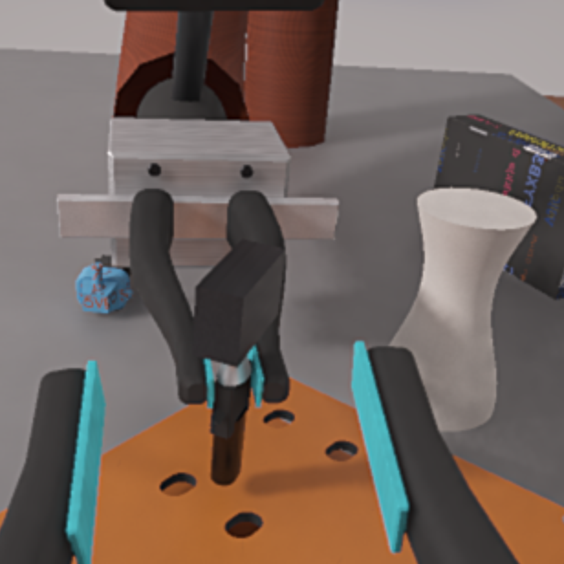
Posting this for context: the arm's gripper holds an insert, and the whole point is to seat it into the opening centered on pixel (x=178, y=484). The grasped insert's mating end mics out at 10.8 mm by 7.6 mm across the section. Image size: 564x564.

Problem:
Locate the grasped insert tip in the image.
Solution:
(225, 474)
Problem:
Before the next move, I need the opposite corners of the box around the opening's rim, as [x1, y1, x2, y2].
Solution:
[159, 472, 196, 496]
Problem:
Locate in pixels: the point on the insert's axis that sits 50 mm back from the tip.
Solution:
(238, 321)
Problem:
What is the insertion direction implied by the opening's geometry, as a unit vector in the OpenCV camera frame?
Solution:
[-0.05, 0.82, 0.57]
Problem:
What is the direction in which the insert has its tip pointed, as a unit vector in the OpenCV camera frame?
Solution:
[-0.07, 0.80, 0.59]
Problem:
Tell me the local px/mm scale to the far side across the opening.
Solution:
2.2
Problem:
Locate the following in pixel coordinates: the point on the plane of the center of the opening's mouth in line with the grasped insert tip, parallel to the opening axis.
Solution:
(224, 489)
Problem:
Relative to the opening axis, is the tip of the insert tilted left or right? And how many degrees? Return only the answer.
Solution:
Left, 1 degree
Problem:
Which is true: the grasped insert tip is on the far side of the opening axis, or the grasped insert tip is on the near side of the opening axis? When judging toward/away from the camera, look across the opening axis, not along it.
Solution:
Near side
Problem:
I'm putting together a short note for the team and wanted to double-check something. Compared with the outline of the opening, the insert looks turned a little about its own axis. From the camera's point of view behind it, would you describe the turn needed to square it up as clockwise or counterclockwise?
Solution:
Clockwise
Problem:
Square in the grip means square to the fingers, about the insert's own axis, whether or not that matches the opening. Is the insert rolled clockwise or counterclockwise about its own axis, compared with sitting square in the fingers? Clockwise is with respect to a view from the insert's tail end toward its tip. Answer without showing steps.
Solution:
Clockwise
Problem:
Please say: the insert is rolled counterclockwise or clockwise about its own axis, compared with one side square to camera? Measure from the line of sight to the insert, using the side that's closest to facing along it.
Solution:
Clockwise
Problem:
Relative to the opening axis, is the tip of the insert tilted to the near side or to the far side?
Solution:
Far side
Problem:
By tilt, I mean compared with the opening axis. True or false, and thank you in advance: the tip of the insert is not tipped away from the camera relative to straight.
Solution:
False
